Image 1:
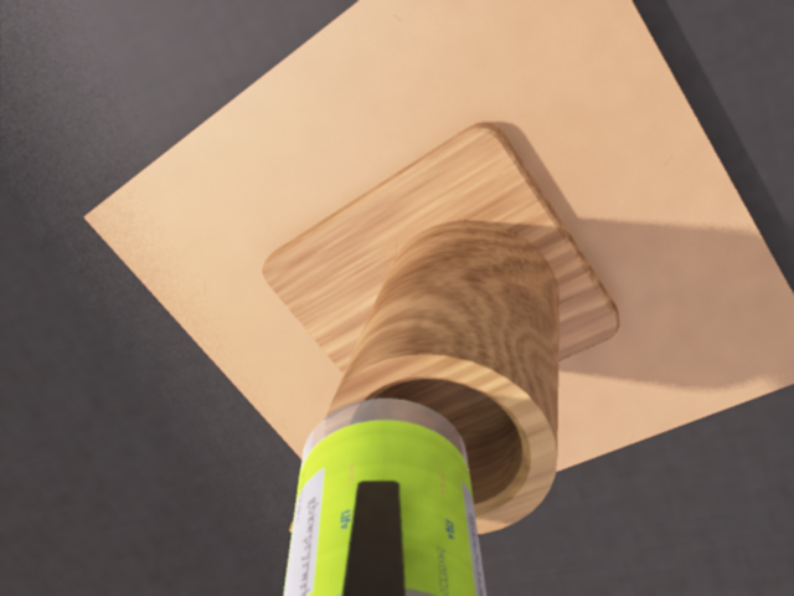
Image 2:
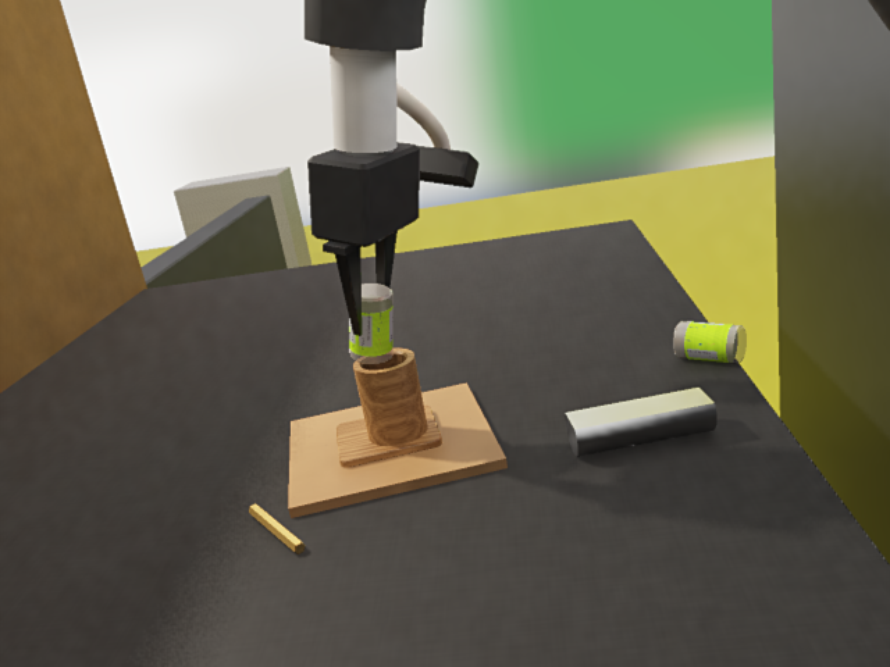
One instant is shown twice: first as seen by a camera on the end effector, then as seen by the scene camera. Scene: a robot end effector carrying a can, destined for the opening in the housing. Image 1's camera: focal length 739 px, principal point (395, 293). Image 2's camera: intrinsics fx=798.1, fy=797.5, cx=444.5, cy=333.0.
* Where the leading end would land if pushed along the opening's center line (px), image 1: (388, 445)
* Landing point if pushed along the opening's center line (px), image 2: (372, 359)
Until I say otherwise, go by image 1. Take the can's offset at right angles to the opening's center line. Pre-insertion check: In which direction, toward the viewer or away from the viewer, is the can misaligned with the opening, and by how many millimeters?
Away from the viewer, 2.1 mm
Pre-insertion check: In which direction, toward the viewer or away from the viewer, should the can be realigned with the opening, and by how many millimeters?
Toward the viewer, 2.1 mm
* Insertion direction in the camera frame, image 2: [0.16, 0.93, 0.34]
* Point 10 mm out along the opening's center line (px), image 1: (429, 486)
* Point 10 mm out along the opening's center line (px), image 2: (381, 348)
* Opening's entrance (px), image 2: (383, 360)
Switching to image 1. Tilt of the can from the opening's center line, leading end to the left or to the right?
Left
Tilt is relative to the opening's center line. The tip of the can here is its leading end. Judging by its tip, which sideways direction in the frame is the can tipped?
Left
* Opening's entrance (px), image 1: (437, 451)
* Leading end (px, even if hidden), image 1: (384, 456)
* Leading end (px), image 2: (371, 356)
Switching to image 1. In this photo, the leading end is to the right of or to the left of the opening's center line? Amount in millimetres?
10.2 mm left
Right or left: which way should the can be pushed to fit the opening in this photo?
It should be pushed to the right.
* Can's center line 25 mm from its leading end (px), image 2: (371, 327)
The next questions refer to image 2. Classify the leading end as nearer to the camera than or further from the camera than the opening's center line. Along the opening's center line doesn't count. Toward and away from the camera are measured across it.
Further
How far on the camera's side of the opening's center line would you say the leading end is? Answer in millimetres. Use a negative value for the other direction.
-5.9
